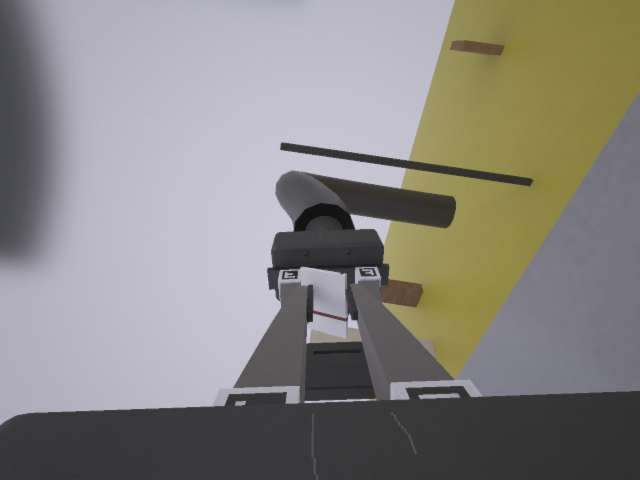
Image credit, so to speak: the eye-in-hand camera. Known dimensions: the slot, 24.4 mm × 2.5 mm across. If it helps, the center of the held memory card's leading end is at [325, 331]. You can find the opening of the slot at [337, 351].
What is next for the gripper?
Swing the held memory card's tail end 3° toward the viewer, pivoting on its leading end. Turn it 32° anticlockwise, as seen from its tail end. Move the held memory card 5.9 mm to the right. Then slide it straight in.
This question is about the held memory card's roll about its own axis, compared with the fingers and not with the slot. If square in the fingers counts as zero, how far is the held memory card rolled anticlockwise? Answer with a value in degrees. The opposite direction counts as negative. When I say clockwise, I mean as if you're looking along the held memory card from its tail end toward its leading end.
-32
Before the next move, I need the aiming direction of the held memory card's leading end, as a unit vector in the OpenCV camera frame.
[0.05, 0.97, 0.25]
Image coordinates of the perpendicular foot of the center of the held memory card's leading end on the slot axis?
[337, 331]
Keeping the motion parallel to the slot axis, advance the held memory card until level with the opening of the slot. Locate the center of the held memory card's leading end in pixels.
[325, 351]
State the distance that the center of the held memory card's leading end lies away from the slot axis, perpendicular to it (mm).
5.9
